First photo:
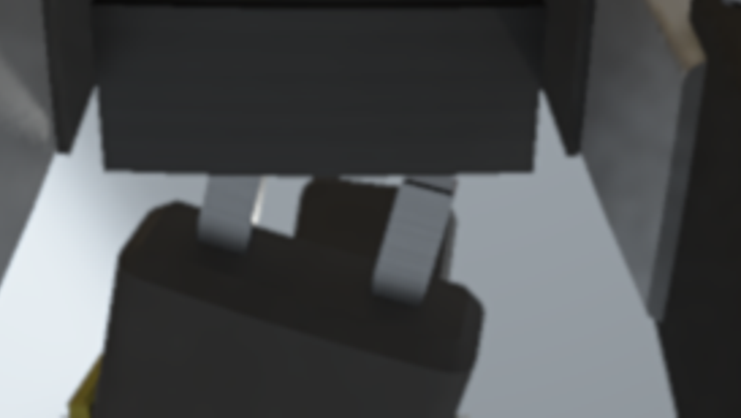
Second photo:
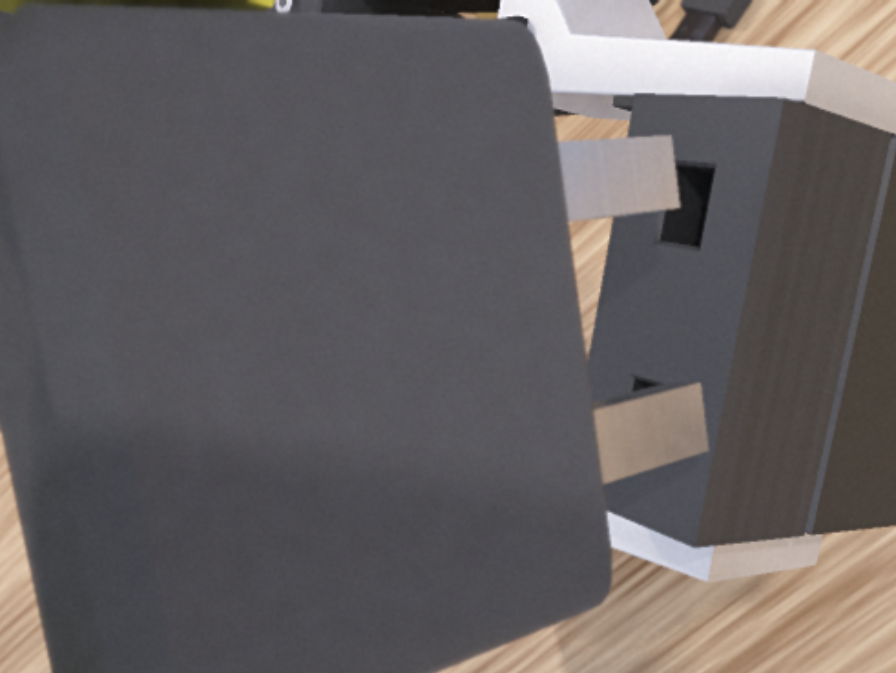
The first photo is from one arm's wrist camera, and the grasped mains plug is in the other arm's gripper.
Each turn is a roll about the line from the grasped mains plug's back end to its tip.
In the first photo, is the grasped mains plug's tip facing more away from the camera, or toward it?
toward

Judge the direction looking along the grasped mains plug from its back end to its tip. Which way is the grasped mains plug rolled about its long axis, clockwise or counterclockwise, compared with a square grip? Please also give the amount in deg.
clockwise, 1°
